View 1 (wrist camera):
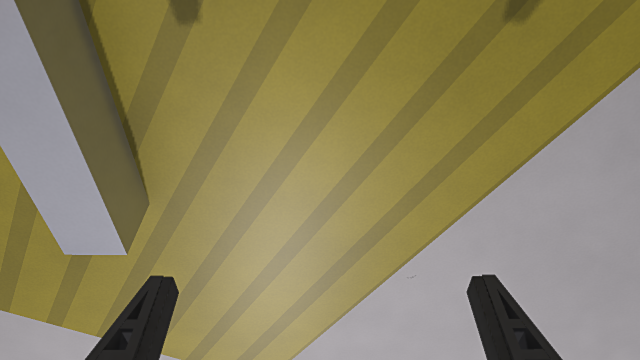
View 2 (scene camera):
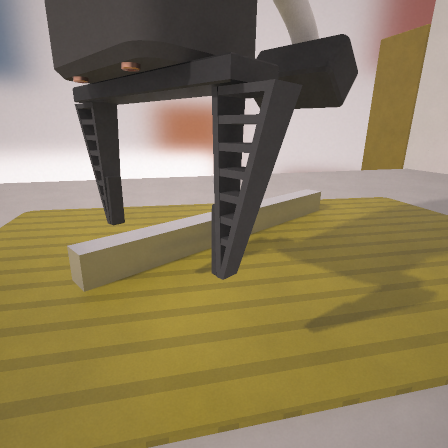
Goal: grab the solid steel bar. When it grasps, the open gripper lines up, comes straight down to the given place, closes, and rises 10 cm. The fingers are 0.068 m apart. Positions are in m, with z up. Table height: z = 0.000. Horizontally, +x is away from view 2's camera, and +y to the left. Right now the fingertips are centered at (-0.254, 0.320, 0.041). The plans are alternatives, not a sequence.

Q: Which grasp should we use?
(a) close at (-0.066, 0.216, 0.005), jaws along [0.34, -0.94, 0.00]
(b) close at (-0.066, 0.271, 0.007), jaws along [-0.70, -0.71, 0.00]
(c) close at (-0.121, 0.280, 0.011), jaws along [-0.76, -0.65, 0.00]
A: (c)

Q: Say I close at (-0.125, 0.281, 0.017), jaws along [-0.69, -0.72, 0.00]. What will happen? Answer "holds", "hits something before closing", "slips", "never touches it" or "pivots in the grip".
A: holds

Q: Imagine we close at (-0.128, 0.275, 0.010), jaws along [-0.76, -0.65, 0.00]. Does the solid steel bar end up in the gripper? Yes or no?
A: Yes
